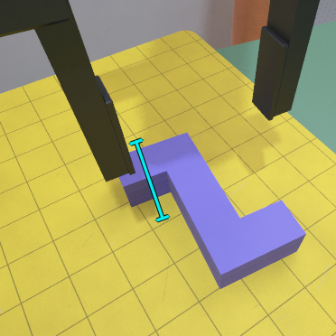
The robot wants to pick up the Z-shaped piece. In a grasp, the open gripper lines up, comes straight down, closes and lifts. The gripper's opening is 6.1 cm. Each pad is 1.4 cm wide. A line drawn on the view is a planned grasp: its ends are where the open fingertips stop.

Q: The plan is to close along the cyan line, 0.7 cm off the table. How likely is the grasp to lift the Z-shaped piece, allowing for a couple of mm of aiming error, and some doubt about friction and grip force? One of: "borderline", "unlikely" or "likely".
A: likely
